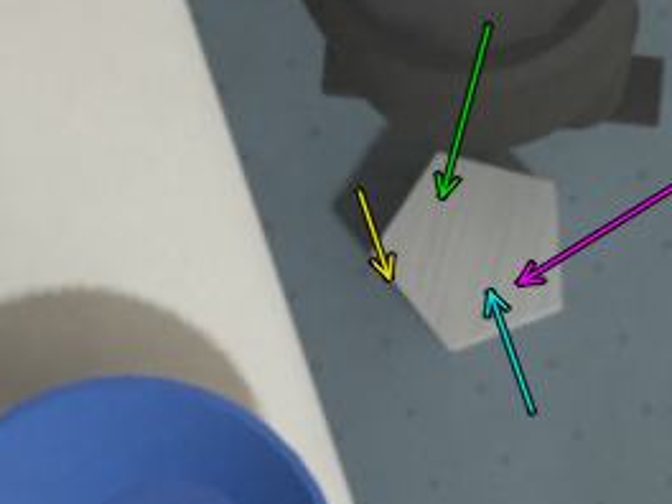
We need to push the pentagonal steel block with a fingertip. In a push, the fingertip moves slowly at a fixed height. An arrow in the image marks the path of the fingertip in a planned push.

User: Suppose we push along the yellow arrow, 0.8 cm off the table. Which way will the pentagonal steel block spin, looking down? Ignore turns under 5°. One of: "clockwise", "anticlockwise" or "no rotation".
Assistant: anticlockwise
